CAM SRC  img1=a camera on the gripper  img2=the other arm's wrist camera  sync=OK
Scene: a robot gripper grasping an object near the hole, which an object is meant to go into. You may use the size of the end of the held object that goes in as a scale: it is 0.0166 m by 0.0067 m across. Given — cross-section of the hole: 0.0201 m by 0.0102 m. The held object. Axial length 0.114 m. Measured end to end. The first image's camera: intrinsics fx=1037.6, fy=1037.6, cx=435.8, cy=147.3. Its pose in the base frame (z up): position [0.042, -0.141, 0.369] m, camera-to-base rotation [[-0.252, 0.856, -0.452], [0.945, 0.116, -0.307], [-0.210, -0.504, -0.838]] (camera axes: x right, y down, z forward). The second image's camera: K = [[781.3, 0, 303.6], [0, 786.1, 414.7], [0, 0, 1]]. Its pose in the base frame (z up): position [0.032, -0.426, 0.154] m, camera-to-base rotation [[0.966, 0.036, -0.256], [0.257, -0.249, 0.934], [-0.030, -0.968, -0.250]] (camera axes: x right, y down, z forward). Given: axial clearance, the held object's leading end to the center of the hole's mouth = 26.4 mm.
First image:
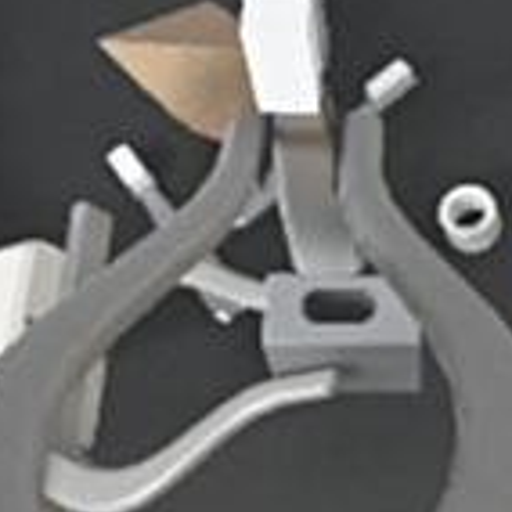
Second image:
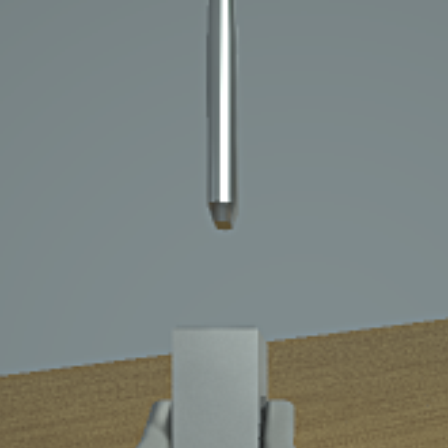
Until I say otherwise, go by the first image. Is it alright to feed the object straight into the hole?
Yes. It's lined up and straight, so push it straight in.
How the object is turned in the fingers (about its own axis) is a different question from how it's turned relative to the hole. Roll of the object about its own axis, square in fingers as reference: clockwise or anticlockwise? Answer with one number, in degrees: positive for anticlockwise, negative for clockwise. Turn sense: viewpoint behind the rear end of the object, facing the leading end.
0
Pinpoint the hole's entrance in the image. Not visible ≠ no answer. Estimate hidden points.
(338, 306)
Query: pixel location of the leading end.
(330, 268)
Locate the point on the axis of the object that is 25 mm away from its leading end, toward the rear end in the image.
(323, 223)
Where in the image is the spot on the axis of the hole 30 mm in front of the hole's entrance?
(330, 261)
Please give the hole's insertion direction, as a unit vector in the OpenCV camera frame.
[-0.02, 0.49, 0.87]
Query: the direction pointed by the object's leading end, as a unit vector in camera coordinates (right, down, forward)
[-0.02, 0.49, 0.87]
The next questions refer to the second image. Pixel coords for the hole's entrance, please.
(222, 333)
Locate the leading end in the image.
(223, 225)
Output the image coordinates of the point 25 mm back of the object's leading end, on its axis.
(223, 123)
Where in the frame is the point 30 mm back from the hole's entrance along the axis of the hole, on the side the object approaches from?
(221, 211)
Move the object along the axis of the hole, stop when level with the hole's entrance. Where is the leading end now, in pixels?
(223, 332)
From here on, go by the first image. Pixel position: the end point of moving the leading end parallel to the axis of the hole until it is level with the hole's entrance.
(337, 307)
